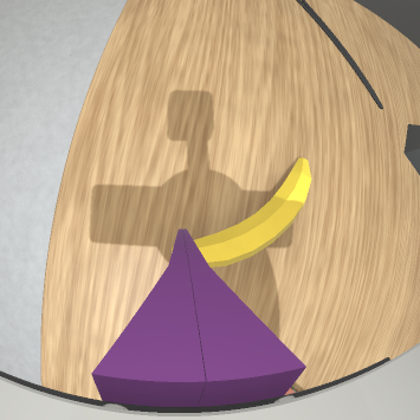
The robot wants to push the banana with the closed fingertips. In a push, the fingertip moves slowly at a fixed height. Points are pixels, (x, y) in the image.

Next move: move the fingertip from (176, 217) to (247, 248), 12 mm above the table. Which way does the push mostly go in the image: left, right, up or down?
right

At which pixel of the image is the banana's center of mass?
(260, 222)

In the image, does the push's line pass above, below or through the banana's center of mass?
Below it

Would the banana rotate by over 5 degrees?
Yes
